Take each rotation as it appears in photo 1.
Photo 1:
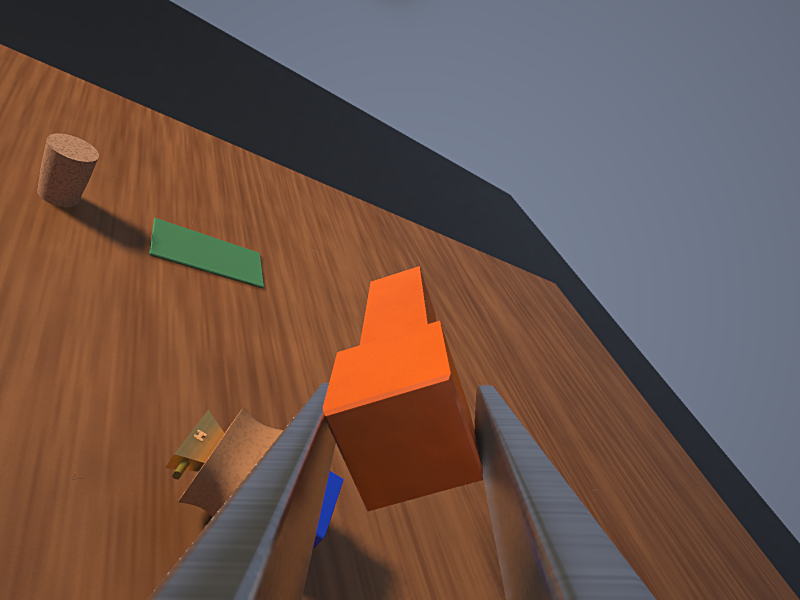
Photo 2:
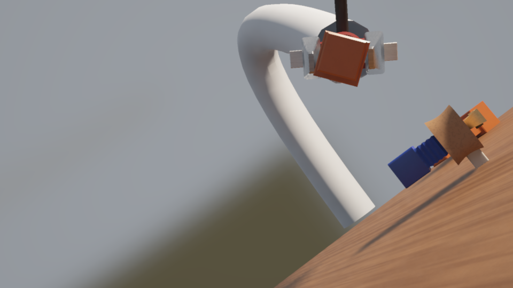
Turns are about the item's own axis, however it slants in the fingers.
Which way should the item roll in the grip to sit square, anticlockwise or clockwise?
clockwise
